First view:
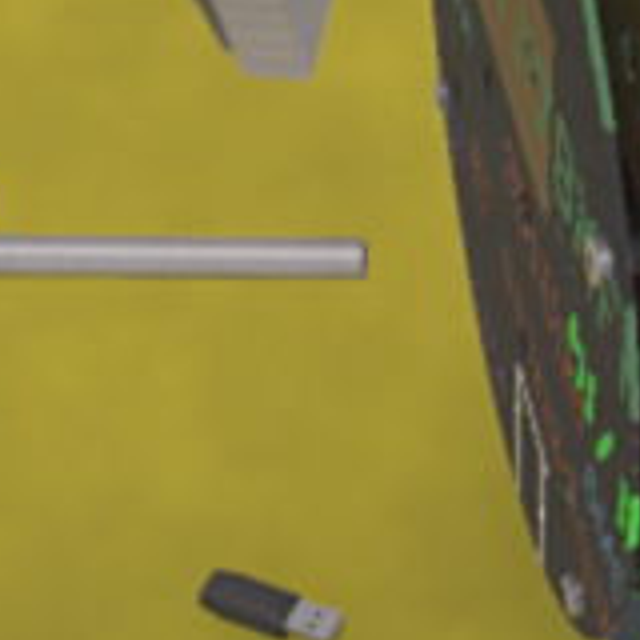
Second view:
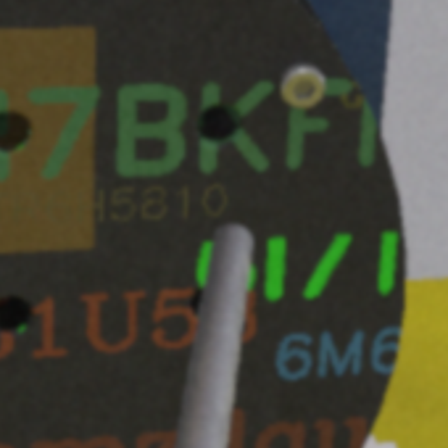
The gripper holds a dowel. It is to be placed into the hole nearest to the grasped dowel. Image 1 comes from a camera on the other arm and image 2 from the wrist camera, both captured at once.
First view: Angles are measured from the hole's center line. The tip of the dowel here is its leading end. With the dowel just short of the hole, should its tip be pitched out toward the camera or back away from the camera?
Back away from the camera

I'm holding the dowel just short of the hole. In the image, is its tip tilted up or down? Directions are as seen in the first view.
Down

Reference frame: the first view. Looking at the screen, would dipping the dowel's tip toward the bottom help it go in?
No

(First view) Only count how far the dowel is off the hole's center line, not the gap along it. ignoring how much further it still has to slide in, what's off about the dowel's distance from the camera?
it's too far

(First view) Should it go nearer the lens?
Yes
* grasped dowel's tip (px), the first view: x=364, y=259
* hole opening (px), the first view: x=581, y=223
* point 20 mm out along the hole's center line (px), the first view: x=435, y=245
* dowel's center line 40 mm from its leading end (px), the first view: x=54, y=256
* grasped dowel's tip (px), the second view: x=232, y=242
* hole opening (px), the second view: x=219, y=125
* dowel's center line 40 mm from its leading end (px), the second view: x=202, y=436
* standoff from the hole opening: 29.2 mm
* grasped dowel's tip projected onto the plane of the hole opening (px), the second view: x=203, y=146
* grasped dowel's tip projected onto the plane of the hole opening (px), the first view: x=576, y=228
